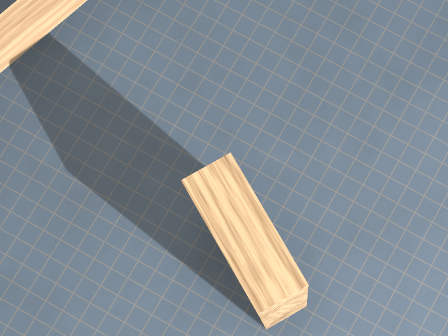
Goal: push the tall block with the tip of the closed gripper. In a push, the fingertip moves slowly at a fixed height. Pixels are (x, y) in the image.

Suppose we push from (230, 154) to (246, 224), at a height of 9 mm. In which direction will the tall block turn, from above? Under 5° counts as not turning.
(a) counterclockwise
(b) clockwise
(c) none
c

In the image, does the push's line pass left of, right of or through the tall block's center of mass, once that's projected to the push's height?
Through it

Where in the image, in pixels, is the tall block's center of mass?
(250, 249)

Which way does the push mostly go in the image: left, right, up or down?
down
